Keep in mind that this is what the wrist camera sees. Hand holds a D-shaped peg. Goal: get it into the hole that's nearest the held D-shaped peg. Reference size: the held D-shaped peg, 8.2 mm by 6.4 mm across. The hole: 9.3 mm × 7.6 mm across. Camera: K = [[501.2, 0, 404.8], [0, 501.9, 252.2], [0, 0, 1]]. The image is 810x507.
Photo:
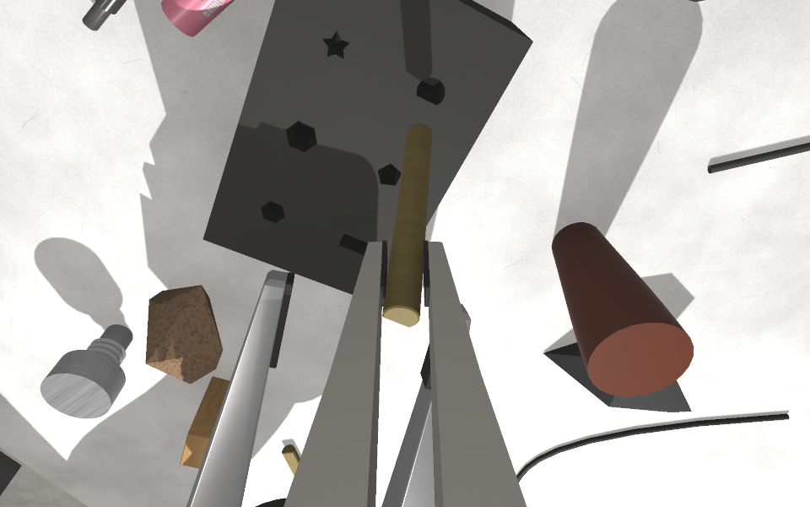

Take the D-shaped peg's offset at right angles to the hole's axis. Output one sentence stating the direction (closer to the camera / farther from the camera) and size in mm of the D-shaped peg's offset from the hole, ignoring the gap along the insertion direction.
The D-shaped peg is 8.6 mm farther from the camera.
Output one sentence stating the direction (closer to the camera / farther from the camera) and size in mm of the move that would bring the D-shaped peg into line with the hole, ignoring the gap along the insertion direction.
Move it 8.6 mm closer to the camera.
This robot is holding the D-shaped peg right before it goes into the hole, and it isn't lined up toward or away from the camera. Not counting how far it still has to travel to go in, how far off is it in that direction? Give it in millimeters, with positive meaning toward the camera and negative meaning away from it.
-8.6 mm
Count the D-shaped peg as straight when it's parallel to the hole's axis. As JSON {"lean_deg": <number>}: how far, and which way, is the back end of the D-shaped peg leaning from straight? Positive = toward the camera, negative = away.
{"lean_deg": -13}
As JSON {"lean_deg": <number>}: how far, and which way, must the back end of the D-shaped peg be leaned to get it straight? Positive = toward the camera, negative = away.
{"lean_deg": 13}
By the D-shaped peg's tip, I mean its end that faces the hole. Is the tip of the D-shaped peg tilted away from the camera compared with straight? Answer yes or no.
no
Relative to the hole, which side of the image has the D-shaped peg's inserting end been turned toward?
Right
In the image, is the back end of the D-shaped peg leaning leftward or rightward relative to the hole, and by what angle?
Leftward, 6°
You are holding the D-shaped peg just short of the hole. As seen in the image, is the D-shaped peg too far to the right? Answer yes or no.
No
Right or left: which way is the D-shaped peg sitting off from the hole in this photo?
left
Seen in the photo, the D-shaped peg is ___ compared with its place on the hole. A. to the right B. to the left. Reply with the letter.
B
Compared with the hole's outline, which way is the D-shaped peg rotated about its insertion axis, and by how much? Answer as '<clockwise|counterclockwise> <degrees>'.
clockwise 5
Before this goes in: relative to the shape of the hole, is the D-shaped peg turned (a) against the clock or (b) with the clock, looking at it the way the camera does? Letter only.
b
